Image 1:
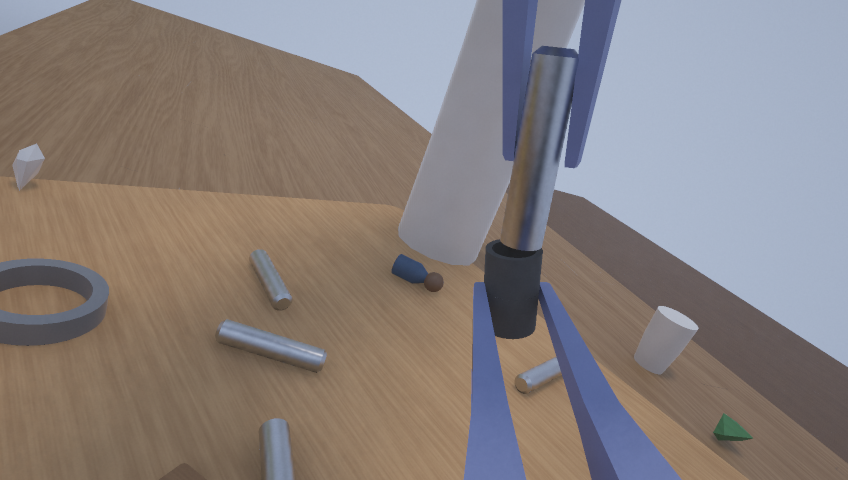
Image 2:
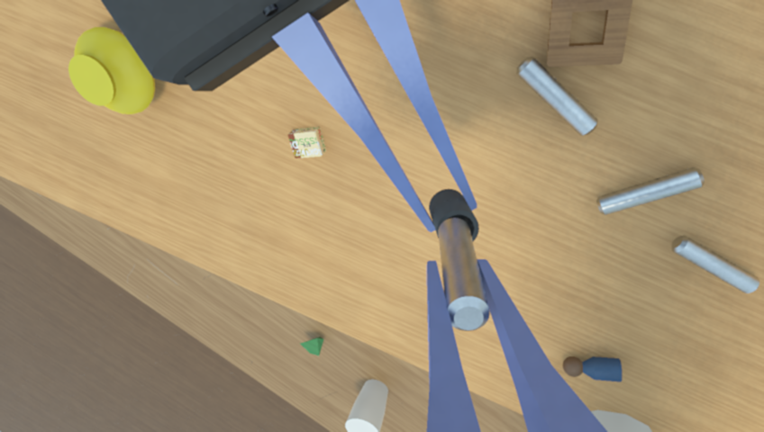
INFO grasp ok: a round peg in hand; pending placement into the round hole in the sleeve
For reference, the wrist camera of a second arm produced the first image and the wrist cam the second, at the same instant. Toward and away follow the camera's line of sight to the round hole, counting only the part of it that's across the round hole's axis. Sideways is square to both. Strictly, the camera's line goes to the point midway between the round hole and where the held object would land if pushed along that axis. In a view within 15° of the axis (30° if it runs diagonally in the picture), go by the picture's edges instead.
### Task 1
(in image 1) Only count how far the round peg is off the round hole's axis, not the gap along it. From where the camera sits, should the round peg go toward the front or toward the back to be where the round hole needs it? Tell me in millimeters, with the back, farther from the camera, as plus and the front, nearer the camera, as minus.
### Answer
+0.8 mm
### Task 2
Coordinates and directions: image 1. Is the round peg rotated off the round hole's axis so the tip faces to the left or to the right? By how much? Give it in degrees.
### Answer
left, 6°
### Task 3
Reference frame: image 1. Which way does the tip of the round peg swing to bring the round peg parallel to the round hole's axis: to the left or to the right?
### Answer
right
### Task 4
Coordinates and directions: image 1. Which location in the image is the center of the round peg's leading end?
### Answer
[519, 248]
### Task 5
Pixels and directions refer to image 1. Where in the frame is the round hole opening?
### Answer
[514, 248]
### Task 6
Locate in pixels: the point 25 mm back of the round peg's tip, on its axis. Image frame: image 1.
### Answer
[537, 158]
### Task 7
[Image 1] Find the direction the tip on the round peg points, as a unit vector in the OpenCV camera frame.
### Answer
[-0.10, 0.92, 0.37]
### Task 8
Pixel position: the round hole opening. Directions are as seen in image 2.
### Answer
[457, 229]
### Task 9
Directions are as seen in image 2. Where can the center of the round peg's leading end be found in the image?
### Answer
[453, 229]
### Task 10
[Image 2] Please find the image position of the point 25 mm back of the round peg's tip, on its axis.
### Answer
[459, 265]
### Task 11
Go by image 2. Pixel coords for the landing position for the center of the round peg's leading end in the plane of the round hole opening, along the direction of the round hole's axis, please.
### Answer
[453, 229]
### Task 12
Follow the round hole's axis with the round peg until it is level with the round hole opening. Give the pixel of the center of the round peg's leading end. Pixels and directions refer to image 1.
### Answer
[519, 250]
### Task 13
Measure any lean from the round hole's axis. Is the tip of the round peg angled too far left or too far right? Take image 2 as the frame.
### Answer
Too far right
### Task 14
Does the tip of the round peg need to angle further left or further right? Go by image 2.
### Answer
Further left
